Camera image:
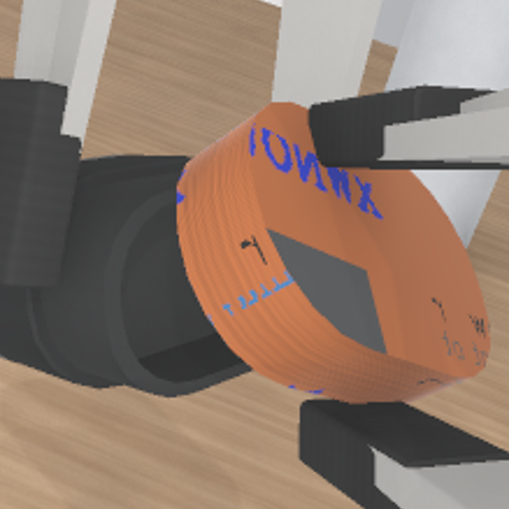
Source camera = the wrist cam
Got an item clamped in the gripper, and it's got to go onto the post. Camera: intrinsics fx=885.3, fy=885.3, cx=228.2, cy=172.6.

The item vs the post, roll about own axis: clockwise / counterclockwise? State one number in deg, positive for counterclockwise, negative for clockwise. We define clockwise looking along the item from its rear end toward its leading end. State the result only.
-26

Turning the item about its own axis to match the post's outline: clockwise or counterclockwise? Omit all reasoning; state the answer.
Counterclockwise

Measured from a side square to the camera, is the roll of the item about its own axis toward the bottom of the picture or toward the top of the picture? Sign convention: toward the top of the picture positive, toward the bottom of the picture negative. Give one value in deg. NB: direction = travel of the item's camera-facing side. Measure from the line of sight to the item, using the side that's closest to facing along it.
+31

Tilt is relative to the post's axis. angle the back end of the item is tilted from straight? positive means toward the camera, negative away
-5°

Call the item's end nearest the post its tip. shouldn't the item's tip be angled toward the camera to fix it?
no

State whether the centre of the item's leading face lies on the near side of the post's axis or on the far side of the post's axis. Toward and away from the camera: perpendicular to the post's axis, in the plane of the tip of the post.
Far side

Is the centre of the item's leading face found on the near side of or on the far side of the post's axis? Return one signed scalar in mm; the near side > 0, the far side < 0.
-2.2

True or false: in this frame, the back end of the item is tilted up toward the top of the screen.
True

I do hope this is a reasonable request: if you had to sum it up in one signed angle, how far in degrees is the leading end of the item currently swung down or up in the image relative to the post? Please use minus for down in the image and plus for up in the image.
-31°

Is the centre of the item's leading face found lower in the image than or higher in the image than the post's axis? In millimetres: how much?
Higher, 1.8 mm

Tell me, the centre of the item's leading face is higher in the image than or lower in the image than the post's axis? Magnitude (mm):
Higher, 1.8 mm

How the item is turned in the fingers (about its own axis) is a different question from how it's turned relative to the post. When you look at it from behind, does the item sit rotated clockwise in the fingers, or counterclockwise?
clockwise

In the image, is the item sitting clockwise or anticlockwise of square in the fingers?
clockwise
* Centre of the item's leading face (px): x=307, y=279
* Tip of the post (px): x=230, y=278
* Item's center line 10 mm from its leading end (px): x=359, y=251
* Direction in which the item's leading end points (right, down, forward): [-0.71, 0.47, 0.53]
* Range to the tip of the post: 14.4 cm
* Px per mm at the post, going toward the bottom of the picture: 6.2
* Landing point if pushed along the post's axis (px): x=241, y=269
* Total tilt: 31°
